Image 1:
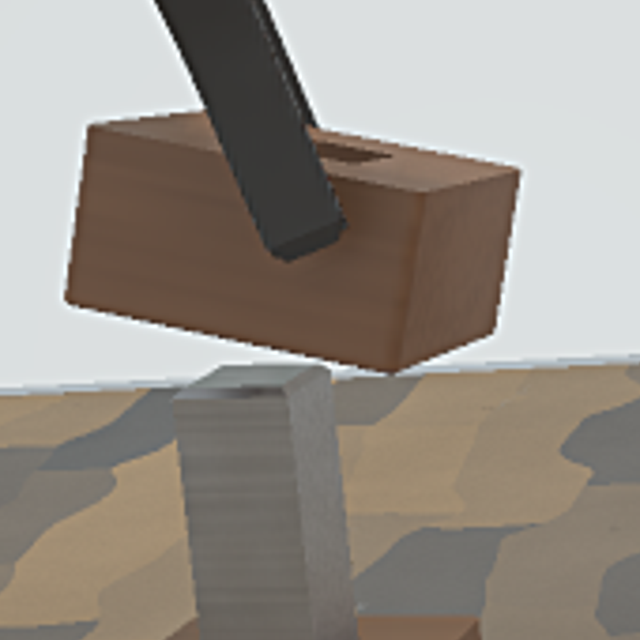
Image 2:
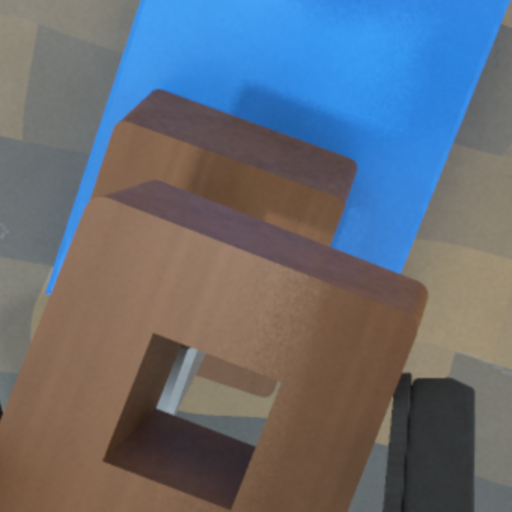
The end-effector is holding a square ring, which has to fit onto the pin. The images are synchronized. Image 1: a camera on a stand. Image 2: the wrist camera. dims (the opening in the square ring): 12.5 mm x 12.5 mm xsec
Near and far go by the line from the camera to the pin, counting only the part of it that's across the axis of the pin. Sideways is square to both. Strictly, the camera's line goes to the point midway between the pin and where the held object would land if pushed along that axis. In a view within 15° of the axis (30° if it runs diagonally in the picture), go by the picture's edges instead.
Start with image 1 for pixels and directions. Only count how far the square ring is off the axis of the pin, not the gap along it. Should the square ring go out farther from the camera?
Yes
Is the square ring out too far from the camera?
No
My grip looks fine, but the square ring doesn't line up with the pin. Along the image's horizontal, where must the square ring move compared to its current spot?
To the left of it.
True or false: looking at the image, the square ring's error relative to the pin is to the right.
True
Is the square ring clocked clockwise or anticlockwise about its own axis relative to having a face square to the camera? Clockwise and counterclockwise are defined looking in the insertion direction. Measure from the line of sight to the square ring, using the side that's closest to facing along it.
clockwise
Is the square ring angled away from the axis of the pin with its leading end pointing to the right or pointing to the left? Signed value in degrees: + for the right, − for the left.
-15
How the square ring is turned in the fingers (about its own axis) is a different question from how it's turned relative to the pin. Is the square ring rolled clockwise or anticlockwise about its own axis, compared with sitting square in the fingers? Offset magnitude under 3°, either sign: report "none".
clockwise
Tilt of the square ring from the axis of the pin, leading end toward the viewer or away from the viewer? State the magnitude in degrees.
0°
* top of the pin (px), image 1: [251, 375]
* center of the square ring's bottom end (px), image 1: [286, 319]
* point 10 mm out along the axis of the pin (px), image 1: [240, 275]
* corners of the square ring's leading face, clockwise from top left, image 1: [57, 303], [193, 269], [498, 334], [393, 376]
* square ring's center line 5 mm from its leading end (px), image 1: [294, 267]
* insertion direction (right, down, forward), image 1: [0.09, 0.97, 0.21]
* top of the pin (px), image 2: [129, 373]
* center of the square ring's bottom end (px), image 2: [233, 374]
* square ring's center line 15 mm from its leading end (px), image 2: [195, 417]
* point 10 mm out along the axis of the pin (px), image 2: [100, 422]
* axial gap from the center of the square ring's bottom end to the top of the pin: 8 mm
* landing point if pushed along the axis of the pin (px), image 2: [248, 339]
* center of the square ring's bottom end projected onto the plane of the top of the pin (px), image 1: [295, 399]
